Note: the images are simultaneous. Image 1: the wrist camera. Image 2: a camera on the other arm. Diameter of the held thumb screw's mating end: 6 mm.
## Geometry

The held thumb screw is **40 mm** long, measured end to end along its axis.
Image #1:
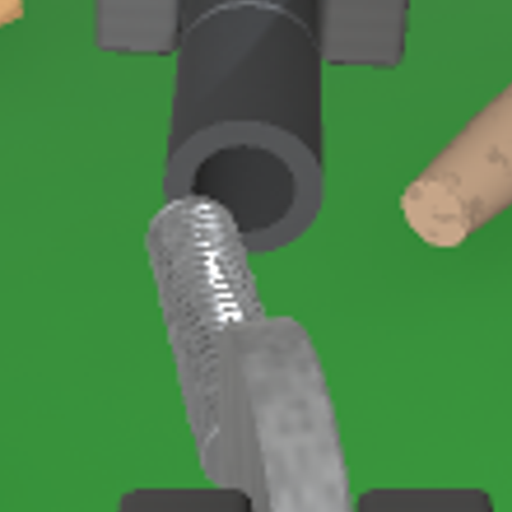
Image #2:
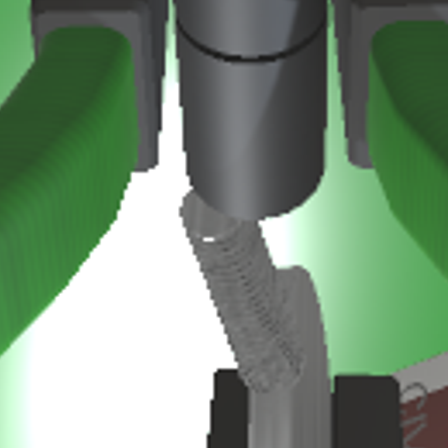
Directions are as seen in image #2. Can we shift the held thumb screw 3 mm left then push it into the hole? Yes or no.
No. That move goes the wrong way. Swing the held thumb screw's tail end 12° left, pivoting on its tip. Move the held thumb screw 3 mm right. Then push it straight in.
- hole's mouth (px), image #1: (243, 189)
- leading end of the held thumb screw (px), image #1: (190, 232)
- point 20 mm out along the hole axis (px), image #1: (235, 377)
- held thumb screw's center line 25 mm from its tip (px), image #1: (263, 490)
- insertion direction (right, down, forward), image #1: [0.01, -0.58, 0.81]
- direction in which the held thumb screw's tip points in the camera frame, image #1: [-0.19, -0.56, 0.81]
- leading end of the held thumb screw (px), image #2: (214, 204)
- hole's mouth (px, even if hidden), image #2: (254, 157)
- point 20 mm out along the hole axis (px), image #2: (259, 311)
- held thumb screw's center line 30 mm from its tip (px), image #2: (291, 415)
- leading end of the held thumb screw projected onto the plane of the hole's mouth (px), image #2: (211, 158)
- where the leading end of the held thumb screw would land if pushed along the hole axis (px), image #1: (194, 186)
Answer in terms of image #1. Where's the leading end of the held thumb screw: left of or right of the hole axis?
left
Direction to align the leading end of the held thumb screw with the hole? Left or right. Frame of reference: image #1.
right
